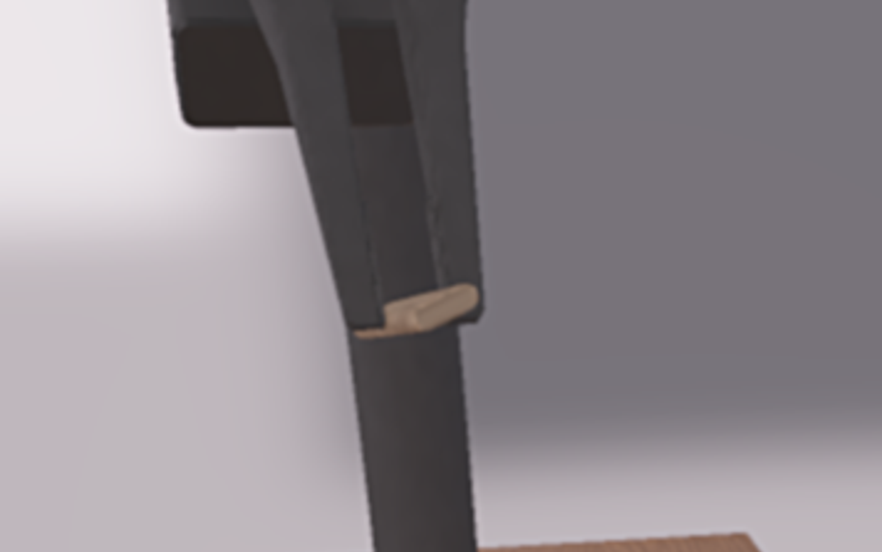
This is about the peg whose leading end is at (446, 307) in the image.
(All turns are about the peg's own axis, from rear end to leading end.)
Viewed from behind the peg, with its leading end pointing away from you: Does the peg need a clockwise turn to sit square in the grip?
no

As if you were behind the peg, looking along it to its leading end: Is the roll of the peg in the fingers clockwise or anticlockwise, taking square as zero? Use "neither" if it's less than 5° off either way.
clockwise

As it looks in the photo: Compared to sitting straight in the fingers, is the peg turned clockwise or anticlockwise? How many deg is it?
anticlockwise, 21.3°

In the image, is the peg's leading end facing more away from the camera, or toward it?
toward
